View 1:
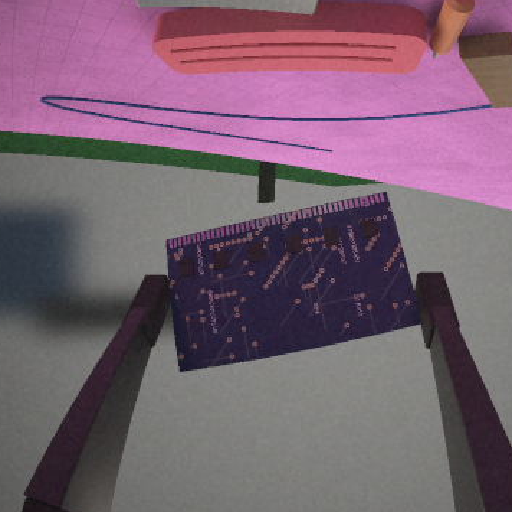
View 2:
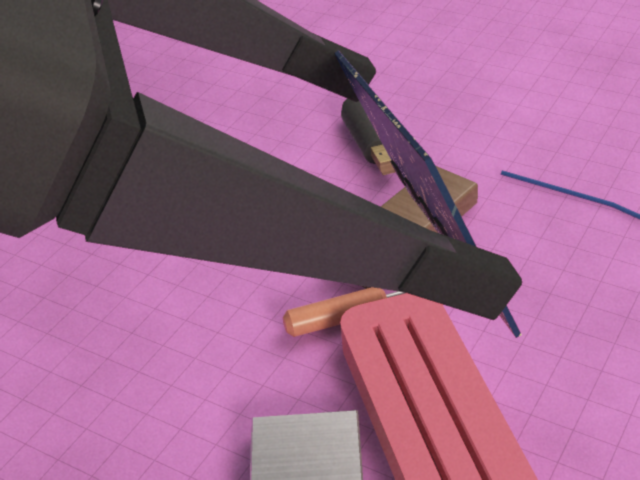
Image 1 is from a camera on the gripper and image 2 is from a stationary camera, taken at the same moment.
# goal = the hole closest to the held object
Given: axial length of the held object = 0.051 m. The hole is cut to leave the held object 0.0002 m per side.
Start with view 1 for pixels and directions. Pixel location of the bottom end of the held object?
(273, 215)

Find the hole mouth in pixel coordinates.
(281, 57)

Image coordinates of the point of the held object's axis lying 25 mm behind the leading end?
(283, 278)

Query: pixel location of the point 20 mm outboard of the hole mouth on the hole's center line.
(278, 102)

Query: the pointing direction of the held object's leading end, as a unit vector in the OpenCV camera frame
[-0.21, -0.92, 0.32]

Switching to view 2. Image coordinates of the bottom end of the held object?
(457, 254)

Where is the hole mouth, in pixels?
(453, 412)

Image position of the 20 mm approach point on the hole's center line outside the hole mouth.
(454, 368)

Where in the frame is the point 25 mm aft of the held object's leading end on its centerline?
(419, 181)

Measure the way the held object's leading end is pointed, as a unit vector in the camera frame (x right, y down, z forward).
[0.46, 0.76, 0.46]

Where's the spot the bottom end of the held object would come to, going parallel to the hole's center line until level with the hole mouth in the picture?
(453, 412)

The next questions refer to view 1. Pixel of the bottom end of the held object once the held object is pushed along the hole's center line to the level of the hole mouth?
(282, 57)

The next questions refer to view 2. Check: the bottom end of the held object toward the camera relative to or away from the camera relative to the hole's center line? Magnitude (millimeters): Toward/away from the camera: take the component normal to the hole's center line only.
Away, 0.1 mm

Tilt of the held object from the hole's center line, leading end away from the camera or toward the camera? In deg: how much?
Toward, 5 degrees

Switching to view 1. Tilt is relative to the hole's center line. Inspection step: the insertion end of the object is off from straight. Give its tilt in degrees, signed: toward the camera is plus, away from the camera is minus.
-23°

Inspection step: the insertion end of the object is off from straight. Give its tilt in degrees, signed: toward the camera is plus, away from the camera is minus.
-23°
